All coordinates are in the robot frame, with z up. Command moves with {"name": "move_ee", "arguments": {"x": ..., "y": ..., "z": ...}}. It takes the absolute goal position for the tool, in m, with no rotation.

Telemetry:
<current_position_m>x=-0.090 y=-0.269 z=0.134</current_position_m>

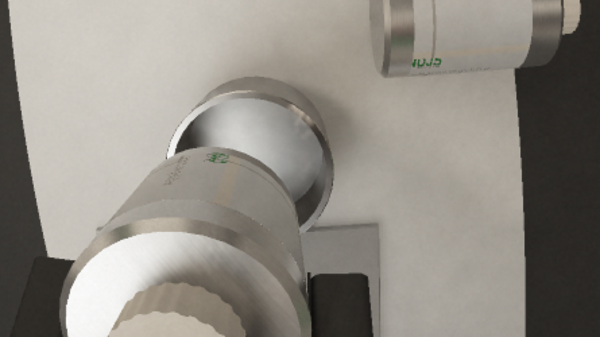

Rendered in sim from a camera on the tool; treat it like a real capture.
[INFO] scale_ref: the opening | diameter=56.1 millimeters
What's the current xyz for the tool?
x=-0.090 y=-0.269 z=0.134
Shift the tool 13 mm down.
{"name": "move_ee", "arguments": {"x": -0.090, "y": -0.269, "z": 0.121}}
